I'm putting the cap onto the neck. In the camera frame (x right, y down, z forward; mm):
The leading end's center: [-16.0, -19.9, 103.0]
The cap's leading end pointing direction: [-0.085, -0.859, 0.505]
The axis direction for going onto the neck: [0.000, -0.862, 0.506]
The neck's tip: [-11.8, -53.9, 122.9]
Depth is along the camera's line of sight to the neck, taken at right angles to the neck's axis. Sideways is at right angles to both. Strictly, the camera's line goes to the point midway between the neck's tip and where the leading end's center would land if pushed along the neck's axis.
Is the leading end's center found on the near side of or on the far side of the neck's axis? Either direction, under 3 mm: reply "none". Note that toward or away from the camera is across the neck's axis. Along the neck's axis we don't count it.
none
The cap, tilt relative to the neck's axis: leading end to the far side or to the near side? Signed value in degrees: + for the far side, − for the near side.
1
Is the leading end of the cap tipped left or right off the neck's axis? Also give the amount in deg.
5° left
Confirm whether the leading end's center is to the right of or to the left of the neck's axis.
left
